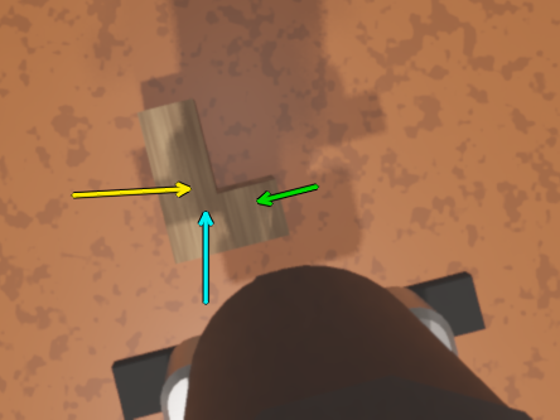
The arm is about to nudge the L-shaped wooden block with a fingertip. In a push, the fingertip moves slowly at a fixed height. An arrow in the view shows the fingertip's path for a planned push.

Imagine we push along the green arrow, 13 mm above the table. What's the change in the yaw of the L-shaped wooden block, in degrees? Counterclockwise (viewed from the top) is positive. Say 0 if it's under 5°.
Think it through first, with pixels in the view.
The push goes from (316, 186) to (259, 201).
In the view, it goes mostly left.
The center of mass is at (204, 187).
The push's line passes below the center of mass.
Pushing left, below the center of mass, turns it clockwise.
Answer: -9
